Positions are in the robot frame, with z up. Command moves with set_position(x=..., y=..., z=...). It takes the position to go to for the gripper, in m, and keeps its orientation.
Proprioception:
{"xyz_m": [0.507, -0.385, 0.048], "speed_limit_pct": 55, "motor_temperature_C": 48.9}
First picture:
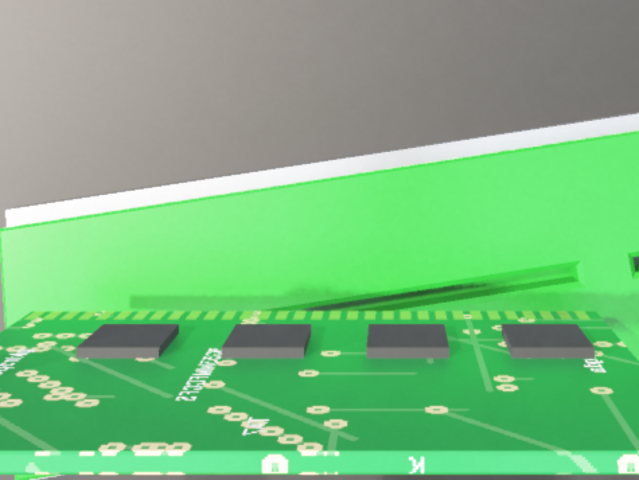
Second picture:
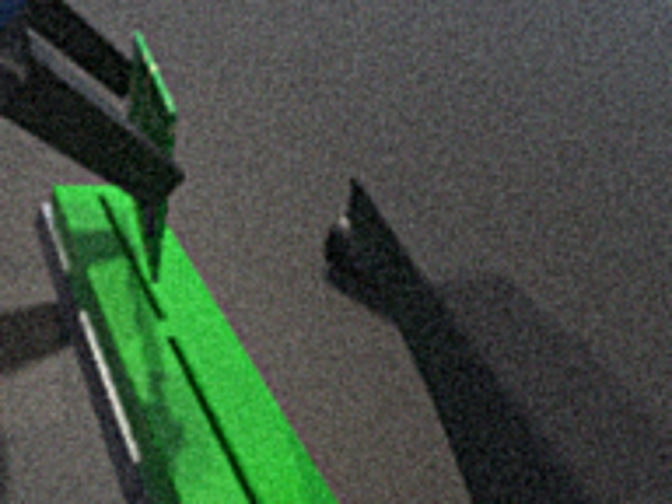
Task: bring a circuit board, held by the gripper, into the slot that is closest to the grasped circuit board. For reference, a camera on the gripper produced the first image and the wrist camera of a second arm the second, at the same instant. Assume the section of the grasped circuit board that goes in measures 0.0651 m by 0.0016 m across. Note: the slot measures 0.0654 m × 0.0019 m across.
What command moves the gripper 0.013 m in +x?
set_position(x=0.520, y=-0.385, z=0.048)
